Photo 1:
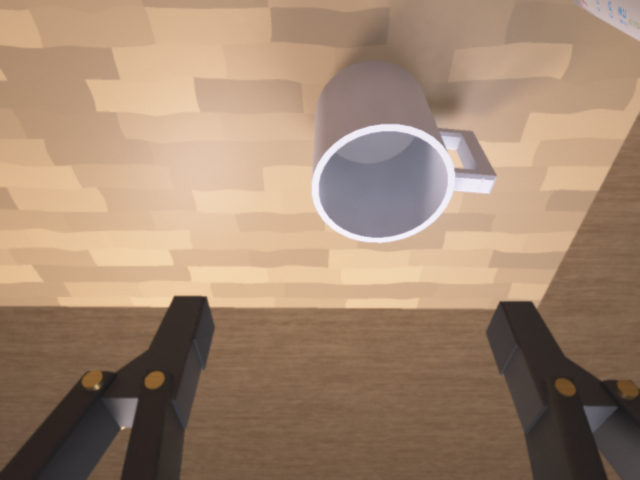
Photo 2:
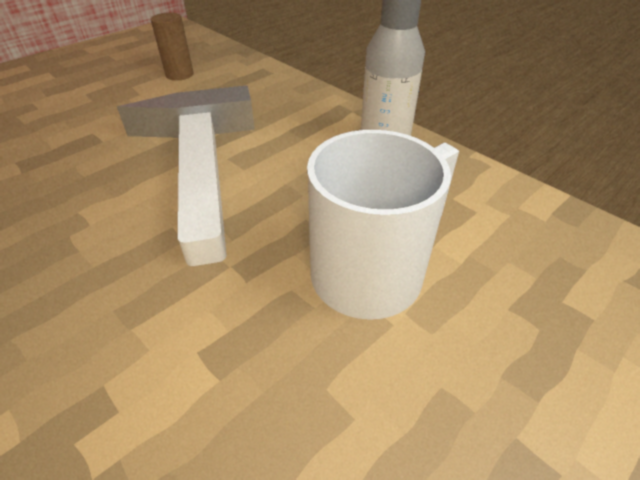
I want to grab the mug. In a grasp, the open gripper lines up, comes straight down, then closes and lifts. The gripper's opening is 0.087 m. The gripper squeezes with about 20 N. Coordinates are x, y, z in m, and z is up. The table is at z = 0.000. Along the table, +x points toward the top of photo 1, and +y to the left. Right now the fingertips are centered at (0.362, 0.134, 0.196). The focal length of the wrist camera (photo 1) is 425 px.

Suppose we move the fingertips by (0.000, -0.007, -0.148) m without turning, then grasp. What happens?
A finger hits the mug on the way in.

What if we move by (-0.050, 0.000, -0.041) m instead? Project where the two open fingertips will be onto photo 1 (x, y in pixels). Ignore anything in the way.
(248, 310) and (436, 313)

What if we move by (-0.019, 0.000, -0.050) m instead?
(242, 248) and (446, 251)

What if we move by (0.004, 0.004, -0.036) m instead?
(218, 228) and (455, 232)

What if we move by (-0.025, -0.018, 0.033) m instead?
(263, 455) and (562, 461)
